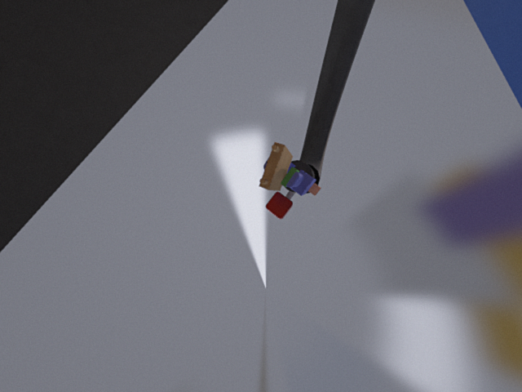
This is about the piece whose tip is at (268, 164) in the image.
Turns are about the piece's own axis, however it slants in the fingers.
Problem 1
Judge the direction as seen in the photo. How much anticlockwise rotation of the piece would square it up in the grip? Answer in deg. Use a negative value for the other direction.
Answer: -15
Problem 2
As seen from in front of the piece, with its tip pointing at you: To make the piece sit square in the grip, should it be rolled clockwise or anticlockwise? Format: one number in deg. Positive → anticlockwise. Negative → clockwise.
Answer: -15
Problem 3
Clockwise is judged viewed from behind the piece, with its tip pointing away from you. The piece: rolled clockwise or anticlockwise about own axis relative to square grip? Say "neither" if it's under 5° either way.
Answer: clockwise
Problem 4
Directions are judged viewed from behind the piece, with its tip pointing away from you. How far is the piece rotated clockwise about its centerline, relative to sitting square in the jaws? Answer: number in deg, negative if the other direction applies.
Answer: 15
